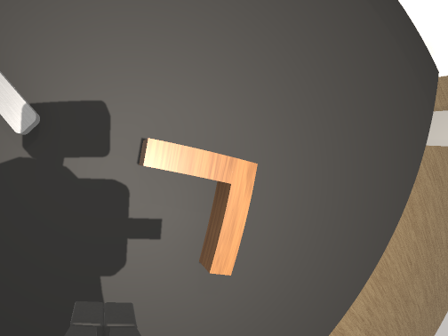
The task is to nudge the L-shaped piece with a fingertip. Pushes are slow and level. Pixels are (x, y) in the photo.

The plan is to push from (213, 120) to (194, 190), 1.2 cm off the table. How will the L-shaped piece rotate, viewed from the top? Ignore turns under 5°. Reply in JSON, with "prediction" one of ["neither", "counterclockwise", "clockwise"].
{"prediction": "counterclockwise"}
